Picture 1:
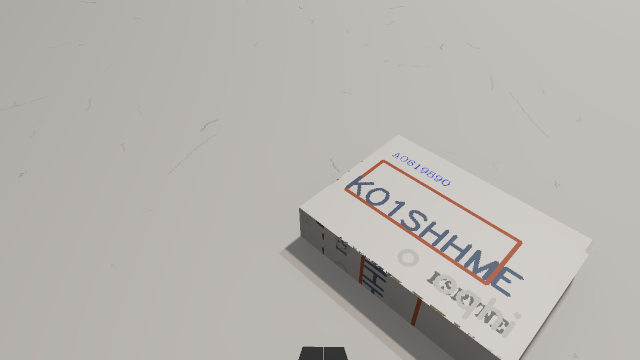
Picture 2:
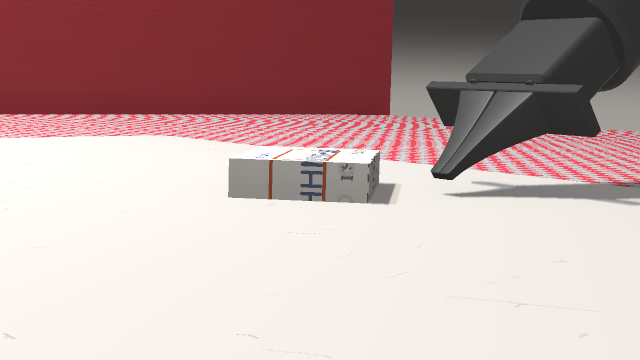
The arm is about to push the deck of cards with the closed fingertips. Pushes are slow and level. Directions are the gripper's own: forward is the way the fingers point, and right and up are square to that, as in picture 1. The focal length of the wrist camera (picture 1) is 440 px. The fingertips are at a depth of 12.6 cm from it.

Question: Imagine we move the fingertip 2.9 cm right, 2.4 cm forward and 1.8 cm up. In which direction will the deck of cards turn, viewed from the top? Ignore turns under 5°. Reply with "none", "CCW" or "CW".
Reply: none
